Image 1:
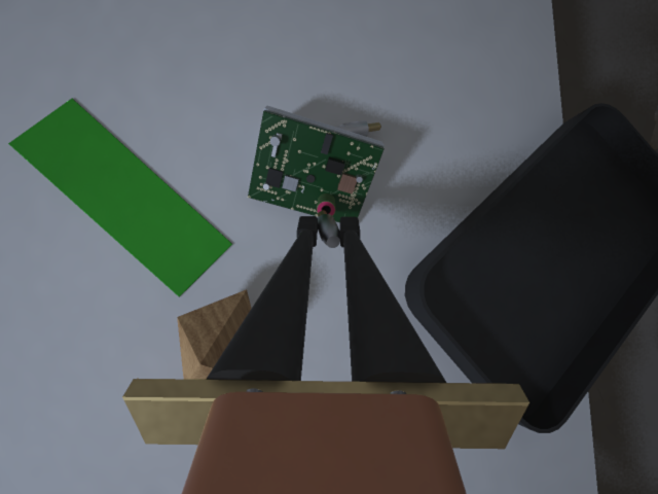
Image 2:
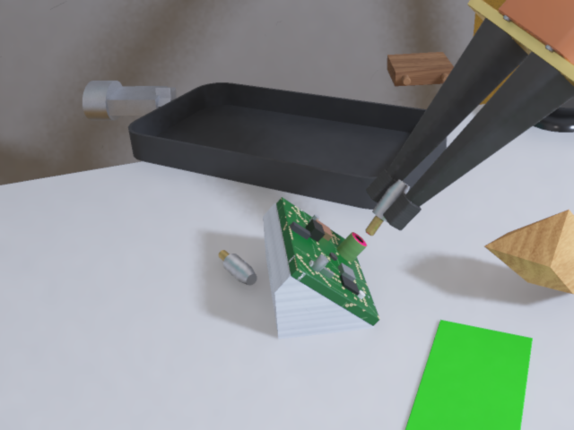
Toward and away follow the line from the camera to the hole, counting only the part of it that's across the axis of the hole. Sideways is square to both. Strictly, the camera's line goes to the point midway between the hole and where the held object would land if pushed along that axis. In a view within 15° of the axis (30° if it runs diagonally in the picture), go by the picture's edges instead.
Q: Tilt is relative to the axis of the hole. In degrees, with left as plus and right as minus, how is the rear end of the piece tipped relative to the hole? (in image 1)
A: -11°
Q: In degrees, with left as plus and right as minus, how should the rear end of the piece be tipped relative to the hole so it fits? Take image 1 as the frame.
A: +11°
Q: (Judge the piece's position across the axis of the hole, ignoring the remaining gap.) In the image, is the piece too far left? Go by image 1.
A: Yes
